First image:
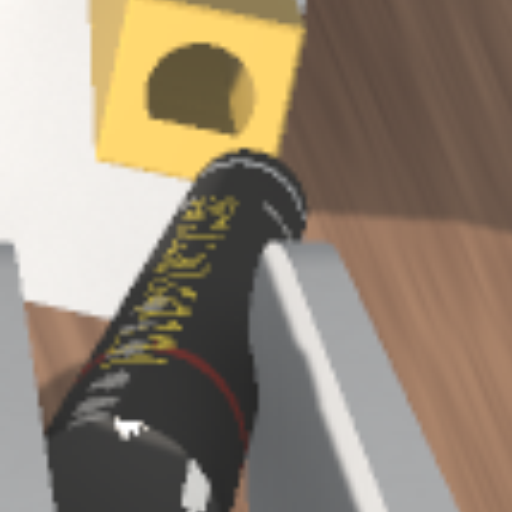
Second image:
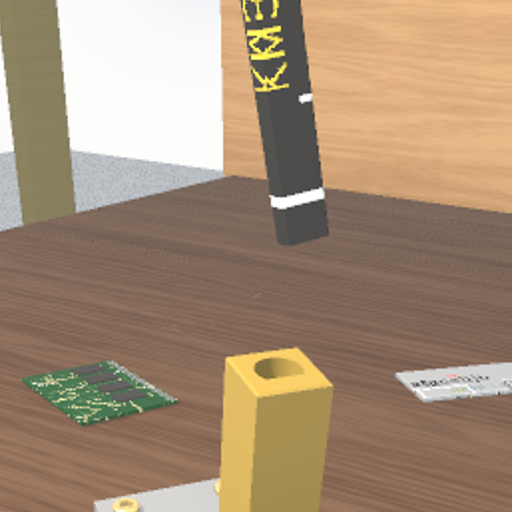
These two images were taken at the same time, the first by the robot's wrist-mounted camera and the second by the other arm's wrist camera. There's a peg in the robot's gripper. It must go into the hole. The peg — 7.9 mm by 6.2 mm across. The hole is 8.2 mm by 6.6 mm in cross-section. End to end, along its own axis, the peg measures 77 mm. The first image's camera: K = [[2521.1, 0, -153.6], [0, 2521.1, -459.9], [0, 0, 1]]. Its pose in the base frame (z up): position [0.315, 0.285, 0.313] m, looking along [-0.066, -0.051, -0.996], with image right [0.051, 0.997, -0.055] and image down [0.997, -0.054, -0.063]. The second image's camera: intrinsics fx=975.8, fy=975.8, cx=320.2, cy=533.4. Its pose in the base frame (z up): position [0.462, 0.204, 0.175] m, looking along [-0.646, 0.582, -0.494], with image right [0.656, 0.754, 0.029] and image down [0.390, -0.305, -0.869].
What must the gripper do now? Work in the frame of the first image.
Tilt the peg's rear end 6° right and 12° away from the camera, pivoting on its tip. Move the peg 2 mm left and 1 mm towards the camera. Then slide it straight in.
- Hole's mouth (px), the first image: (200, 96)
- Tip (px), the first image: (247, 209)
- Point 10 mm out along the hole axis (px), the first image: (207, 139)
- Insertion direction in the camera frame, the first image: [0.08, -0.09, 0.99]
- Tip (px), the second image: (303, 237)
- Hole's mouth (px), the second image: (278, 369)
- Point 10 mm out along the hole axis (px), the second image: (283, 312)
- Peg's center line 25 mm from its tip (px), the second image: (277, 54)
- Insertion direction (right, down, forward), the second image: [-0.10, 0.79, 0.61]
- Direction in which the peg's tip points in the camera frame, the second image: [0.13, 0.83, 0.55]
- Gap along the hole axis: 22 mm
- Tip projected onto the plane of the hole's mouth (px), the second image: (291, 369)
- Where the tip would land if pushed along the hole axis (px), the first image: (226, 106)
